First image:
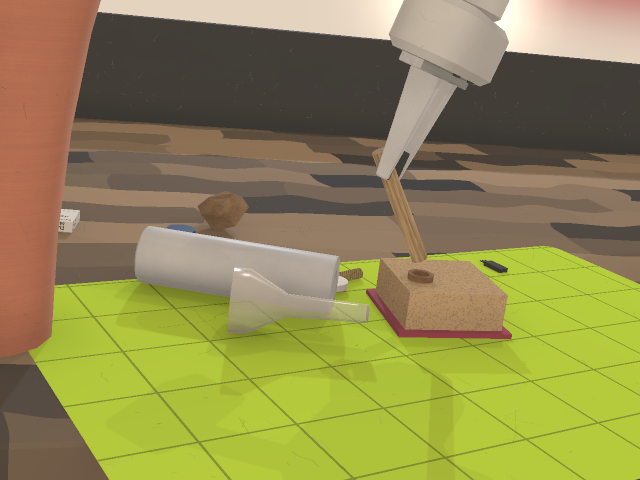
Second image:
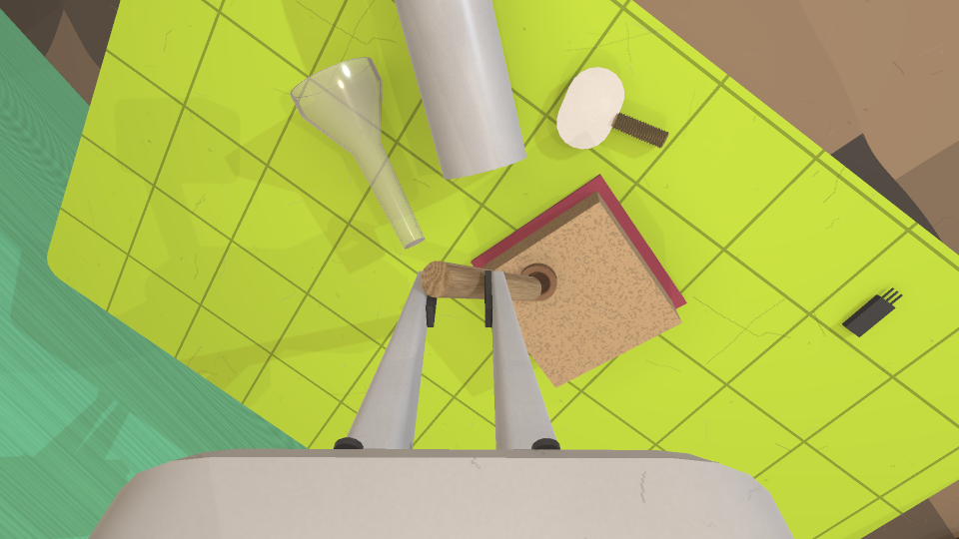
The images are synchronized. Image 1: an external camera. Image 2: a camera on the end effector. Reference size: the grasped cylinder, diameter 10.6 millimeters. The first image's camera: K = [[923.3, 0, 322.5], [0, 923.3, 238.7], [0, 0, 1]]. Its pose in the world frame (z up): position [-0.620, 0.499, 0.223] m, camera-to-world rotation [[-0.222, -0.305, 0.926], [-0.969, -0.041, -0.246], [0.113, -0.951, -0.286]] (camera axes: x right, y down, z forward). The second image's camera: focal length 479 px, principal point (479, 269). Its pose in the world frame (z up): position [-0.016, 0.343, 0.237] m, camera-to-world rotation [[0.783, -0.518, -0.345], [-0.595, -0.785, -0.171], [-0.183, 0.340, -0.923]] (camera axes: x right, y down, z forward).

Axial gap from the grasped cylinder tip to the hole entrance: 10.5 mm

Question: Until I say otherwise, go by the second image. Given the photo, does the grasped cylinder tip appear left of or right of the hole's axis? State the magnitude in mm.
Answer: Left, 2.9 mm

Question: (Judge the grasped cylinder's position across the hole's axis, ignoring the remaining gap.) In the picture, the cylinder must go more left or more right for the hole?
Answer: More right
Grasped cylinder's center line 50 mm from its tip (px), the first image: (395, 192)

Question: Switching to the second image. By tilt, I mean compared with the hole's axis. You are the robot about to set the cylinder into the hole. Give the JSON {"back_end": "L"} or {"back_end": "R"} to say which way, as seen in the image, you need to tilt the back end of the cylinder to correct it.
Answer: {"back_end": "R"}
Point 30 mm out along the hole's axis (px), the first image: (427, 230)
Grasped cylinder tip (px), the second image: (530, 288)
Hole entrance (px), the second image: (537, 283)
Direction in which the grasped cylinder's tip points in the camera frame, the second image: [0.43, 0.07, 0.90]
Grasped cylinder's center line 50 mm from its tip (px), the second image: (480, 283)

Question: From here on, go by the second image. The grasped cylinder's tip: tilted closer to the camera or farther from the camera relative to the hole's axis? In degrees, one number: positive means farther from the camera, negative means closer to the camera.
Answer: 21
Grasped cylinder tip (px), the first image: (419, 258)
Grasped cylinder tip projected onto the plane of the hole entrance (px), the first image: (417, 273)
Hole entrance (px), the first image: (421, 273)
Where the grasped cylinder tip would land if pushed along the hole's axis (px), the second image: (532, 280)

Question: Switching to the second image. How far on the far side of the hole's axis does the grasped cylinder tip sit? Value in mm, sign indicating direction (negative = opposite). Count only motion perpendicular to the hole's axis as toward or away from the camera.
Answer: -1.2

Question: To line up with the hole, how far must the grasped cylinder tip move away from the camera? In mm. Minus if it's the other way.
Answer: 1.2
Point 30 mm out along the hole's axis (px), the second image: (532, 311)
